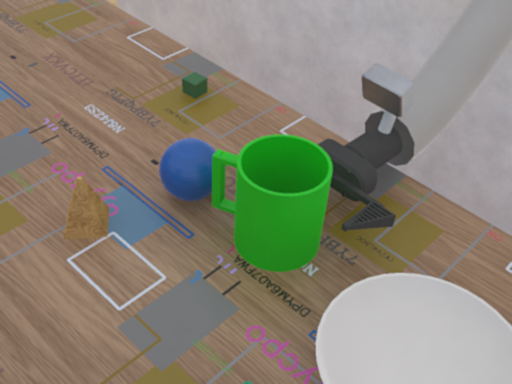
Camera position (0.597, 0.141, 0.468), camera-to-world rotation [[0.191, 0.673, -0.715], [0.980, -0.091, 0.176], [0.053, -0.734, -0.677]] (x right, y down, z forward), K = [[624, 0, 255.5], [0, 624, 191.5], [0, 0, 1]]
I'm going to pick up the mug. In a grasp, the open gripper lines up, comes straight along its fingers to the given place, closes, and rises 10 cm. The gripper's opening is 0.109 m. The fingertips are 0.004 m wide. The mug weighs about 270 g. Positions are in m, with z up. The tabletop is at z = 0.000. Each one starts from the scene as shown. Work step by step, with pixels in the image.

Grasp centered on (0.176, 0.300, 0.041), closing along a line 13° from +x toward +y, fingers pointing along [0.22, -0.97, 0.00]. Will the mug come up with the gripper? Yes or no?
Open fingertips: (285, 174) and (336, 246)
Their height above the table: 0.041 m
Way in: clear.
The fingers overlap it by 0.015 m from their tips.
They meet a corner or a slope.
That's too steep for friction to hold.
Answer: No

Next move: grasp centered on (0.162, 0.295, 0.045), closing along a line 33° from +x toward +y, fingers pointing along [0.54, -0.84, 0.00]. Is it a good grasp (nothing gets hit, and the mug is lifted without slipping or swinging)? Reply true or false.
Open fingertips: (263, 169) and (342, 225)
Their height above the table: 0.045 m
Way in: clear.
The fingers overlap it by 0.016 m from their tips.
They meet a corner or a slope.
That's too steep for friction to hold.
Answer: false
